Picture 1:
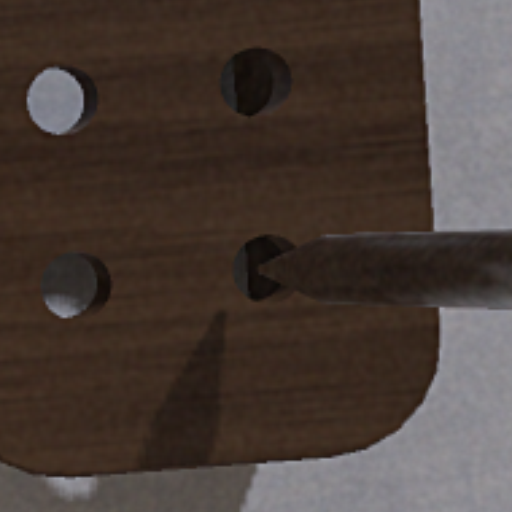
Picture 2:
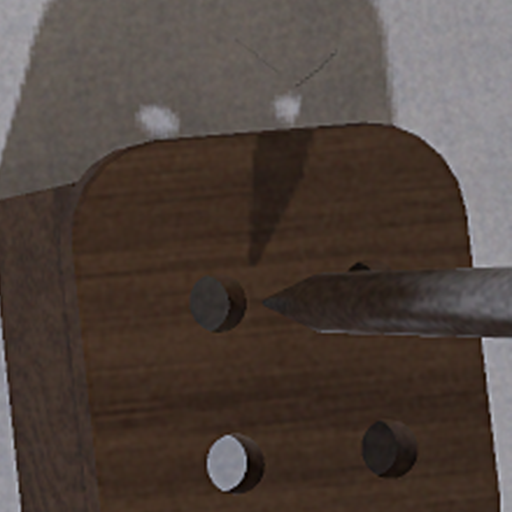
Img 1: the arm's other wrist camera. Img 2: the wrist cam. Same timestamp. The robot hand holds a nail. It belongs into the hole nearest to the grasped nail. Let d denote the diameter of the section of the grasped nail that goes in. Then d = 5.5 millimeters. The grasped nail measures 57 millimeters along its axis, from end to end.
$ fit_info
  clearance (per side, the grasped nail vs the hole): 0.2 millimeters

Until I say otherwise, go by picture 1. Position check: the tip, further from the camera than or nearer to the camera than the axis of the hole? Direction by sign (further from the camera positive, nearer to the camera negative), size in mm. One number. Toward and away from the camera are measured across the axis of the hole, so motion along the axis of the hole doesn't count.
-2.5
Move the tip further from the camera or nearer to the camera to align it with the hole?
Further
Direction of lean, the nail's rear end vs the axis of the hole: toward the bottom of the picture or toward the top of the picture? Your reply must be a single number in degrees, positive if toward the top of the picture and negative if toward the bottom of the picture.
2
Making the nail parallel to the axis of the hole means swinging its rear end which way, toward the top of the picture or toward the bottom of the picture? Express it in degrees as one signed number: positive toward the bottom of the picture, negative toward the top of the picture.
2
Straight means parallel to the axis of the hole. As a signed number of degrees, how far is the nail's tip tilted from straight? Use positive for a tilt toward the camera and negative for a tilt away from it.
+3°
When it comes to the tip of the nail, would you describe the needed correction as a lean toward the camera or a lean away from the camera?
Away
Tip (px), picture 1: [262, 269]
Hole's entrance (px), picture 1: [268, 269]
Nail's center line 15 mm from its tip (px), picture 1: [395, 269]
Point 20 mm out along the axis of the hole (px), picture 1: [432, 279]
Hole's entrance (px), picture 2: [218, 302]
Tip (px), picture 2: [266, 302]
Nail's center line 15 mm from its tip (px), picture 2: [380, 302]
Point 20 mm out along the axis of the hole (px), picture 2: [376, 293]
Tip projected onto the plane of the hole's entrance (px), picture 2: [241, 303]
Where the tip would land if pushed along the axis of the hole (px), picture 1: [238, 267]
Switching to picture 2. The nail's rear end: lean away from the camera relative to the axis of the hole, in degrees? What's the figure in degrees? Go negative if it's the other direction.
-3
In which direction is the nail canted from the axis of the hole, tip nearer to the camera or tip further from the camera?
Further
